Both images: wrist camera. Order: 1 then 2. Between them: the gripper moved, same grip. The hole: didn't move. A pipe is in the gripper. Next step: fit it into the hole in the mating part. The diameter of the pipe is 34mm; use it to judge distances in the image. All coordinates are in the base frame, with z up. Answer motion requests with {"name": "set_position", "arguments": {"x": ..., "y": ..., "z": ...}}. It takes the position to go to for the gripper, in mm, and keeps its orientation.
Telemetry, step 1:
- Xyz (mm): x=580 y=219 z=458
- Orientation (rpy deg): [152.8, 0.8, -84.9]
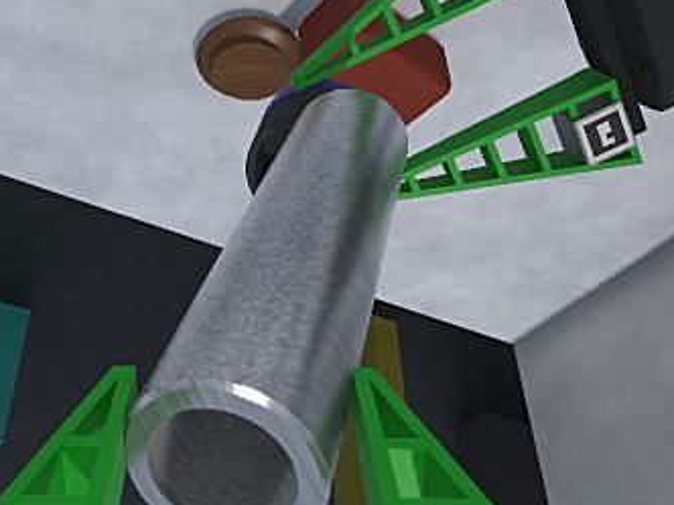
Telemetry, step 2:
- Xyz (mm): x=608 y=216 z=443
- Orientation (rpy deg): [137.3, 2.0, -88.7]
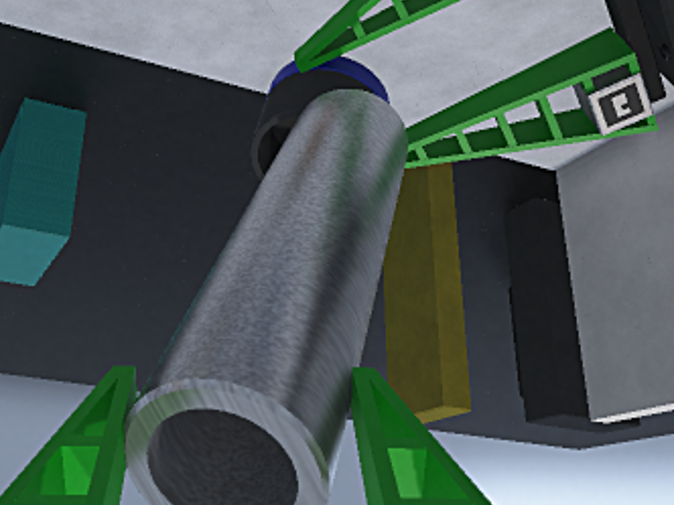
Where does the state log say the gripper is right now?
x=608 y=216 z=443
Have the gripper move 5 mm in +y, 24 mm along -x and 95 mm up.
{"name": "set_position", "arguments": {"x": 584, "y": 221, "z": 538}}
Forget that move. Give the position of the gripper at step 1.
x=580 y=219 z=458
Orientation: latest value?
[137.3, 2.0, -88.7]
